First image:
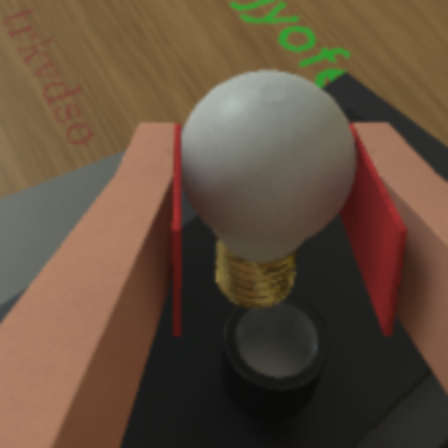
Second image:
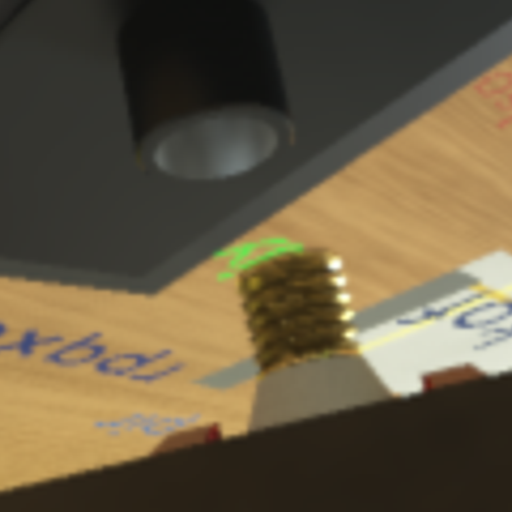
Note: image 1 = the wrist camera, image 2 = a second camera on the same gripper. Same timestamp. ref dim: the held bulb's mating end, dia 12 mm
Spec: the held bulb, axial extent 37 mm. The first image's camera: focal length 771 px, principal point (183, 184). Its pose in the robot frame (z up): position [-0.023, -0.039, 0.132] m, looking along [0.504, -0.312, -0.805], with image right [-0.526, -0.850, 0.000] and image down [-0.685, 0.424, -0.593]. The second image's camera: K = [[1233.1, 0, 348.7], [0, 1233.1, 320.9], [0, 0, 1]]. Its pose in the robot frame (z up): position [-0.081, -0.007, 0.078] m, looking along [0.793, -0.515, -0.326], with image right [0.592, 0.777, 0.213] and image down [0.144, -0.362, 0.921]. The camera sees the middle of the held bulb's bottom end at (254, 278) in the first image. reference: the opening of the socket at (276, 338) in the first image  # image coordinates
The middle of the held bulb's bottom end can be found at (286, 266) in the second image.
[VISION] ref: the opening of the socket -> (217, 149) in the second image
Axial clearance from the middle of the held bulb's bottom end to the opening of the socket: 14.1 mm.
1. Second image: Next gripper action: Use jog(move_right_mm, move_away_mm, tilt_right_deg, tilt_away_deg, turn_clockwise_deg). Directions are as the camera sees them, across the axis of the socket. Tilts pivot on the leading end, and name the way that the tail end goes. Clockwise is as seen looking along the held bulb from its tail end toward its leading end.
jog(-4.8, -2.9, -1, -7, 0)
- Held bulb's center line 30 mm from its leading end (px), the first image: (268, 136)
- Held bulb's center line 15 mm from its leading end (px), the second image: (317, 399)
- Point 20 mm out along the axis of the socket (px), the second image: (251, 316)
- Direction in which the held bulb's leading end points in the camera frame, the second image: [-0.23, -0.95, 0.21]
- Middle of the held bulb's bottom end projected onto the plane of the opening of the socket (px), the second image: (262, 153)
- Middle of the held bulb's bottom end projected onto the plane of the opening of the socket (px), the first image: (248, 320)
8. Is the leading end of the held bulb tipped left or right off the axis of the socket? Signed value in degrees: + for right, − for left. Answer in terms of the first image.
2
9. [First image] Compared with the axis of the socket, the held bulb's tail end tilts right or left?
Left
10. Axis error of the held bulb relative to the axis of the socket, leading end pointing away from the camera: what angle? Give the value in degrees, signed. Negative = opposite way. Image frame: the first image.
-6
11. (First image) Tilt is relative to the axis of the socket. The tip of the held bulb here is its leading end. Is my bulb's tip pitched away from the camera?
No.
